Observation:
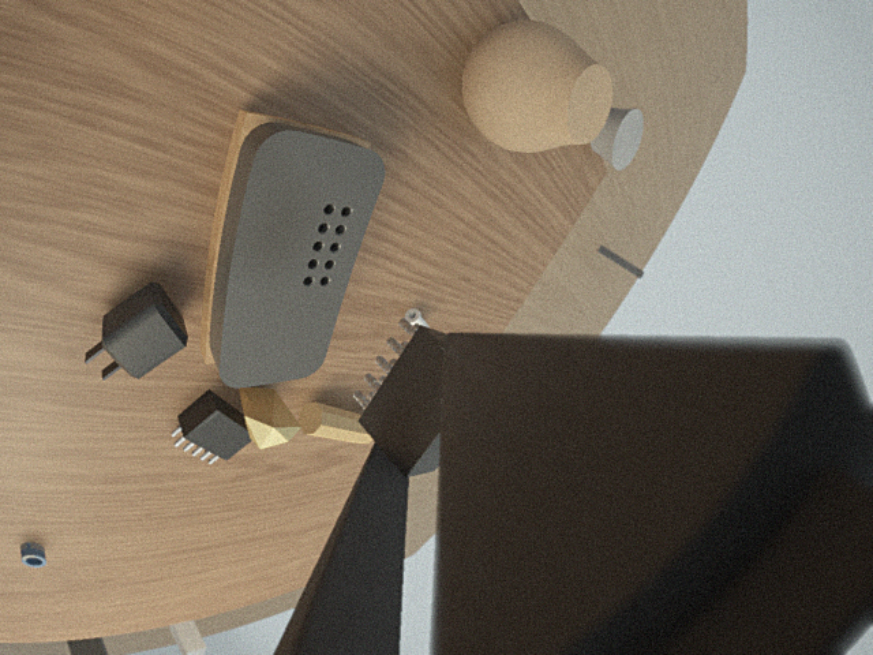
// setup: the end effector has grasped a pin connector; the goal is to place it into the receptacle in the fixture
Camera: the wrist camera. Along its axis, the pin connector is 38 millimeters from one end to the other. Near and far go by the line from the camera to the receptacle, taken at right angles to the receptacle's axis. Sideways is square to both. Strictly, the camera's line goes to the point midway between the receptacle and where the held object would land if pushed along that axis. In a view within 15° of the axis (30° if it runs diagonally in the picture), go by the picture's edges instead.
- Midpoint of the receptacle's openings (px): (326, 247)
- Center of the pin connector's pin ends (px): (385, 360)
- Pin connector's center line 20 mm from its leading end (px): (419, 394)
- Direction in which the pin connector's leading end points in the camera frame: [-0.65, -0.54, 0.54]
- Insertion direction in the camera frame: [-0.63, -0.57, 0.53]
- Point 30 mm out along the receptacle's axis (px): (363, 283)
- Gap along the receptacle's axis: 47.0 mm

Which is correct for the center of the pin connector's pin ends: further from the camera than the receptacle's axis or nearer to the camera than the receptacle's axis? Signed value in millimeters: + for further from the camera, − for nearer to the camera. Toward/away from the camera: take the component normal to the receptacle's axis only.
+19.7

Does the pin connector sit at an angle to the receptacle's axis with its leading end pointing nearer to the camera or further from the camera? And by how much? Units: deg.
1° further

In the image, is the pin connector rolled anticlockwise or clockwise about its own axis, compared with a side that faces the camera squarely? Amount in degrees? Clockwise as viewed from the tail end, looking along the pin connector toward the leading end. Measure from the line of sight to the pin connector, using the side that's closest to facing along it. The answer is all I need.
22° anticlockwise

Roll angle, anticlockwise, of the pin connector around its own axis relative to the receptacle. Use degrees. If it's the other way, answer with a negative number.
-18

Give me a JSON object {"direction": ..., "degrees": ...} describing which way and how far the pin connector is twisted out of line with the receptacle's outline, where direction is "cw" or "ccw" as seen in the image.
{"direction": "cw", "degrees": 18}
